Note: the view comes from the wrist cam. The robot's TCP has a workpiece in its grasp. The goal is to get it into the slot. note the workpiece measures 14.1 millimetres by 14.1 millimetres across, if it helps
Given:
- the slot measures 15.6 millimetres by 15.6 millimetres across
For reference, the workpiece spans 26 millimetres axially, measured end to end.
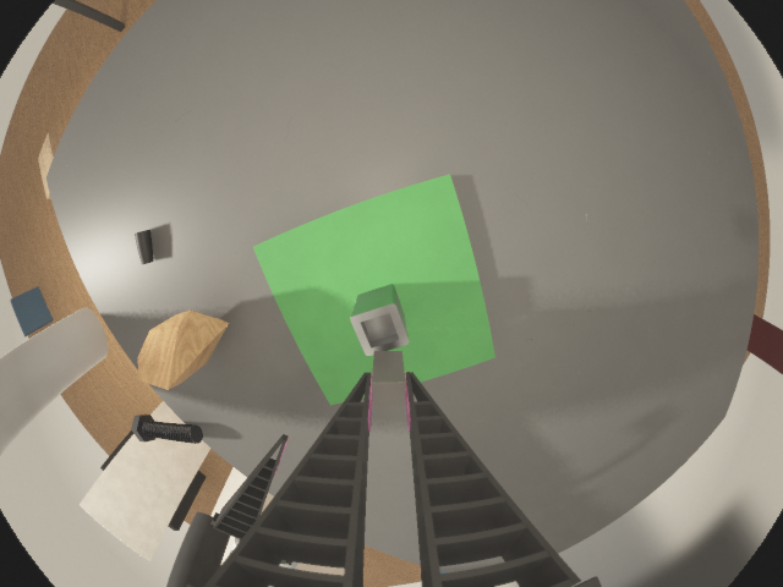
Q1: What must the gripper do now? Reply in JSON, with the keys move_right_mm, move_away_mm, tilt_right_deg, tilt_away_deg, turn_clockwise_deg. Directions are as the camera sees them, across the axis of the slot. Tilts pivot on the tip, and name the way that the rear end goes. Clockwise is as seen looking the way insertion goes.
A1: {"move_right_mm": -4.4, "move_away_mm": -15.2, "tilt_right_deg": 0, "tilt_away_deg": 0, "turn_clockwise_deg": -18}
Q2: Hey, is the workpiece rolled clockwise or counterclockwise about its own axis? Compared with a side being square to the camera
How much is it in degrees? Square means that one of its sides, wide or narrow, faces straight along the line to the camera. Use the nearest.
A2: 0°
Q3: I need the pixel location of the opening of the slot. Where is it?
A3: [380, 331]
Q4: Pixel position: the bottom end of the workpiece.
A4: [388, 362]
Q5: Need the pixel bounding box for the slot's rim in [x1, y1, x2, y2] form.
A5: [360, 313, 399, 348]
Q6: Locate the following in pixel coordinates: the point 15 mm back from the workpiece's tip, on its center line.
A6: [388, 379]
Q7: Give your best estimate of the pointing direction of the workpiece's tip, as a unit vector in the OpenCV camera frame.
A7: [-0.02, -0.31, 0.95]
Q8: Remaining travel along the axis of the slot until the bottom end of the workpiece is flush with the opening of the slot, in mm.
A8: 5.8 mm
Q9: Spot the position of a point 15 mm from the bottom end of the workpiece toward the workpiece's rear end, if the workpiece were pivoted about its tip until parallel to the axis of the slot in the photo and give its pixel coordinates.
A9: [388, 379]
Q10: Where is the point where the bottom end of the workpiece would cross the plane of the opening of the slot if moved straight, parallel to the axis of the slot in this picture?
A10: [388, 356]
